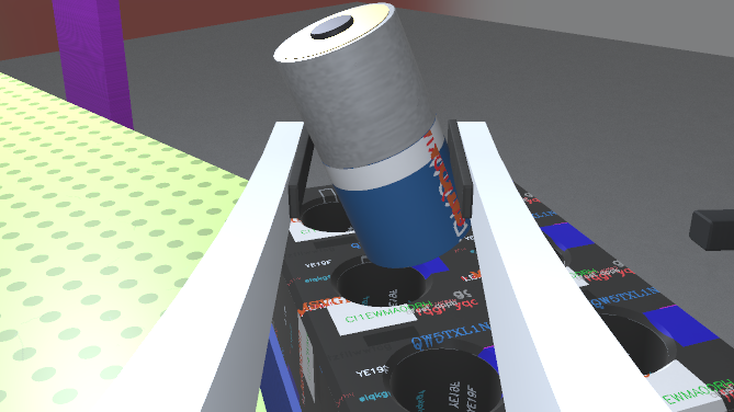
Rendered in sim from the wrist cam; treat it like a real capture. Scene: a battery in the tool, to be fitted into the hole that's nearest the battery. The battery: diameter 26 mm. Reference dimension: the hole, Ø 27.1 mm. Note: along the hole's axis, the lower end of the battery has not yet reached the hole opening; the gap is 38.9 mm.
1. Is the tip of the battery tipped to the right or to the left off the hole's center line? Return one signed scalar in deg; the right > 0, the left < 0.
20

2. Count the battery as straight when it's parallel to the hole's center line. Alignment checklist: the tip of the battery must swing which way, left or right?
left

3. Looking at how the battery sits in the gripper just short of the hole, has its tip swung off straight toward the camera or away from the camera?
Its tip has swung 8° away from the camera.

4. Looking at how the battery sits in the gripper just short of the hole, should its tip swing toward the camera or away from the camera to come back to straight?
Its tip should swing 8° toward the camera.

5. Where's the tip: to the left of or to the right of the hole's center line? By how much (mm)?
left, 7.2 mm

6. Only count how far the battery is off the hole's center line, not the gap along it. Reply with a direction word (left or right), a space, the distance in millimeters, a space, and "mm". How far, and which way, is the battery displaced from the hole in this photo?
left 7.2 mm

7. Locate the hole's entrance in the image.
(446, 376)

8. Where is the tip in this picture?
(418, 230)

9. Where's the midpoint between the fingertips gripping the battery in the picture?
(380, 133)

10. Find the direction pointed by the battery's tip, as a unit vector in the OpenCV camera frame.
[0.36, 0.85, 0.38]

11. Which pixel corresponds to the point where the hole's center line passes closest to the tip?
(450, 231)

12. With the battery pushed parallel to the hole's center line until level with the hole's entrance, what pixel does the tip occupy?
(416, 375)
